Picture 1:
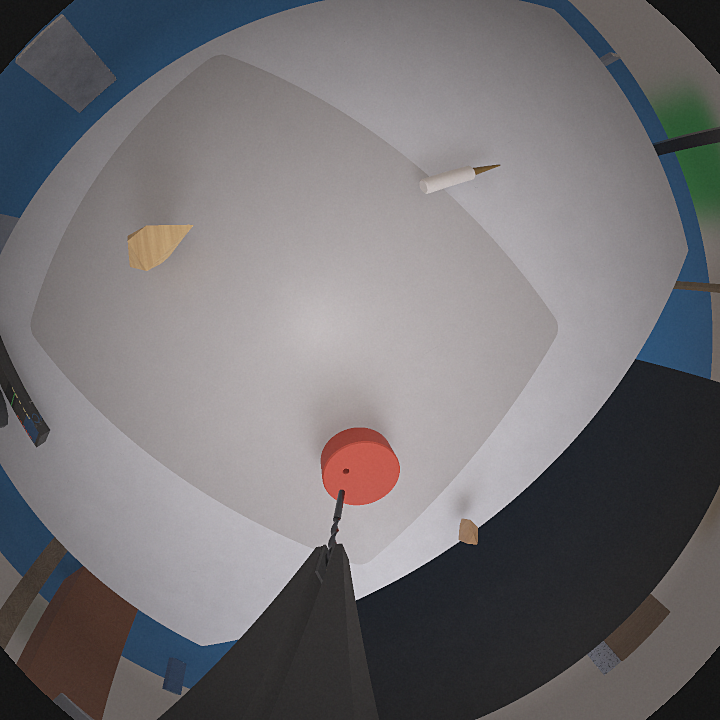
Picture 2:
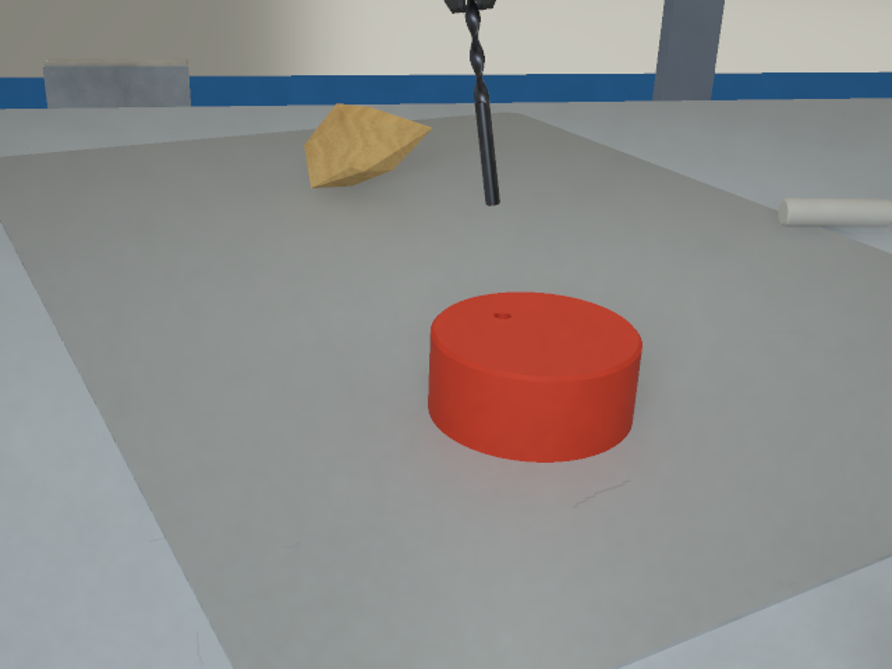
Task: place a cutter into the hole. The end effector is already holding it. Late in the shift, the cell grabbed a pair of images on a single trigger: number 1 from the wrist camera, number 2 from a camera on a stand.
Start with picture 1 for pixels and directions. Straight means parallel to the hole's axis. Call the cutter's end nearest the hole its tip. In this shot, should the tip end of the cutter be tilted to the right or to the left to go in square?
It should be tilted to the left.
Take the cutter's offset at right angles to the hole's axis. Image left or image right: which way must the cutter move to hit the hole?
Image right
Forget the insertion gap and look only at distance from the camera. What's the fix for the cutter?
Move it away from the camera.
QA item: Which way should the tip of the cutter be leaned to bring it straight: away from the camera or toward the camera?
The tip should be leaned 7° toward the camera.
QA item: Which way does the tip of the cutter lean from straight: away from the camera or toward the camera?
The tip leans 7° away from the camera.
